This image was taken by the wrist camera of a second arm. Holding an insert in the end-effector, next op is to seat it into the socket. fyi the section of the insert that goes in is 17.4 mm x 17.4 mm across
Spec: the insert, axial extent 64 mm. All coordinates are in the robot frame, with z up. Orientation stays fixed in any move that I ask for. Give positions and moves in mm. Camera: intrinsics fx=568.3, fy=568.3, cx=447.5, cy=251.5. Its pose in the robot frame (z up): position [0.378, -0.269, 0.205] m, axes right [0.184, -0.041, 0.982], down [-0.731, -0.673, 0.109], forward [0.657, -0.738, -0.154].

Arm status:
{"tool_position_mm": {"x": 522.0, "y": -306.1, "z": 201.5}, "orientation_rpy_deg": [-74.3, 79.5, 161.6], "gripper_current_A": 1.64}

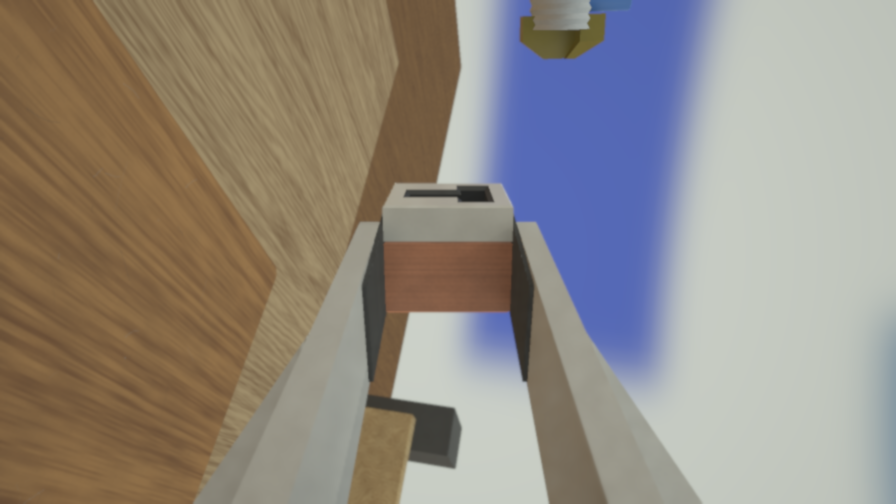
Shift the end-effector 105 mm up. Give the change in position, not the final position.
{"x": 0.0, "y": 0.0, "z": 105.0}
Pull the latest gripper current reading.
1.64 A
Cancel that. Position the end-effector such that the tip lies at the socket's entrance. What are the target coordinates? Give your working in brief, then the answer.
Now at {"x": 522.0, "y": -306.1, "z": 201.5}
Move by {"x": -32.4, "y": -17.0, "z": -21.3}
x: 522.0 - 32.4 = 489.6
y: -306.1 - 17.0 = -323.1
z: 201.5 - 21.3 = 180.2
=> {"x": 489.6, "y": -323.1, "z": 180.2}
